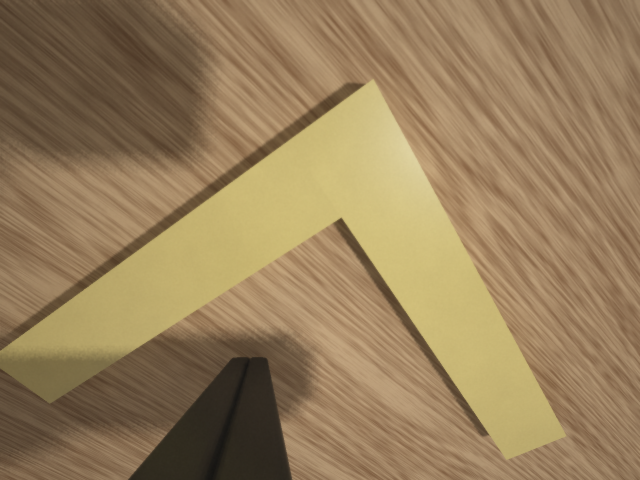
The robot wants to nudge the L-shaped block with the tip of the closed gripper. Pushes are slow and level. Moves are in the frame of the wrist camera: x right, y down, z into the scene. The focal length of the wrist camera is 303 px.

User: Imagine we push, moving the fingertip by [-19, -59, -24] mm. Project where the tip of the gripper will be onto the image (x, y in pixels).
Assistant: [159, 184]

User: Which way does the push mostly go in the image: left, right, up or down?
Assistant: up

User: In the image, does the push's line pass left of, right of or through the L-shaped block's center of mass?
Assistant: Left of it

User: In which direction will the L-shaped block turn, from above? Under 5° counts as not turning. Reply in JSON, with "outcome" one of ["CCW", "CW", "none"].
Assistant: {"outcome": "CW"}

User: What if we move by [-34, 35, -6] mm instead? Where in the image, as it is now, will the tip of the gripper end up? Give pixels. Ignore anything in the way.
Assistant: [142, 479]
